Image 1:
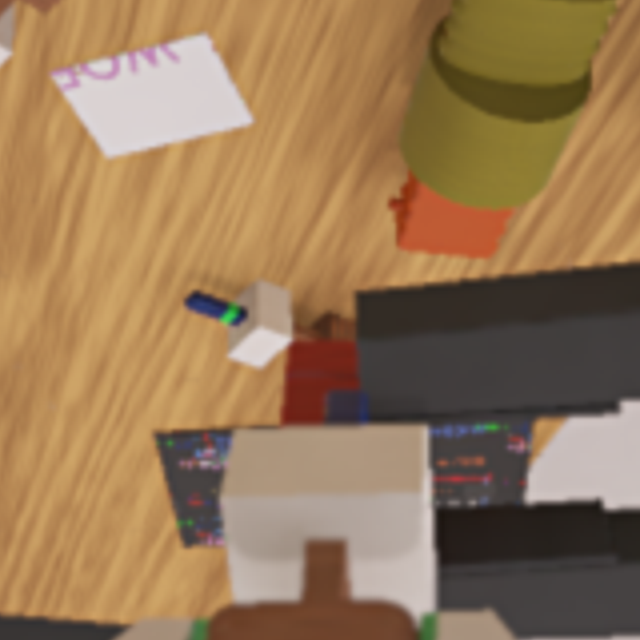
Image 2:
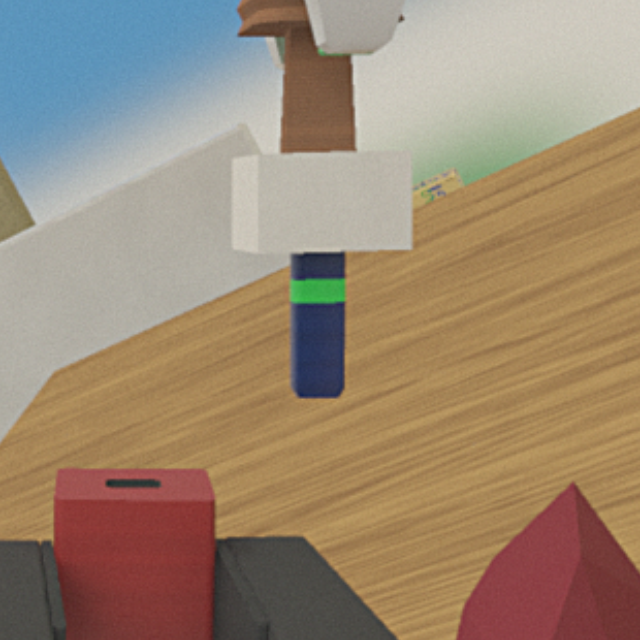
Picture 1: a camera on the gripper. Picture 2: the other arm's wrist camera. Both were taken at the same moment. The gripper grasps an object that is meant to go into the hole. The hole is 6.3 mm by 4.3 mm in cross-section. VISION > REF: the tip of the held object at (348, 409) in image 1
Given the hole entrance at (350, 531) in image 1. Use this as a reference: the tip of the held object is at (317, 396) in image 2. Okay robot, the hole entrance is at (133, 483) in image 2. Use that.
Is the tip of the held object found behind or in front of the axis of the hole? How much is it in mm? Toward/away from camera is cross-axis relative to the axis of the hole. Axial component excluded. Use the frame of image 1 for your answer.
20 mm in front

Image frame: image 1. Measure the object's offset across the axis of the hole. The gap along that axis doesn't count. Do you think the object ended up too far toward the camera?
Yes

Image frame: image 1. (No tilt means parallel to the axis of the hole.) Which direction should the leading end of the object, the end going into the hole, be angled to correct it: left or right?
left

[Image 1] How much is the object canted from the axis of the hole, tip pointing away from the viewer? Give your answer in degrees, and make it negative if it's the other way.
-1

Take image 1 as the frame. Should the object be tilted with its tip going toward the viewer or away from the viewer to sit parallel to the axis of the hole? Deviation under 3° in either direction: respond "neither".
neither
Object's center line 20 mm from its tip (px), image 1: (334, 532)
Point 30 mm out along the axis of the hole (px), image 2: (134, 215)
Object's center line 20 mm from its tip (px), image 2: (317, 214)
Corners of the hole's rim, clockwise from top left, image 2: (105, 479), (160, 479), (162, 488), (105, 487)
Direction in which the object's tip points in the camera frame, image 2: [0.03, 0.99, 0.13]
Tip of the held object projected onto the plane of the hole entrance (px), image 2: (315, 483)
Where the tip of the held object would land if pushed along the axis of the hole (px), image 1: (349, 359)
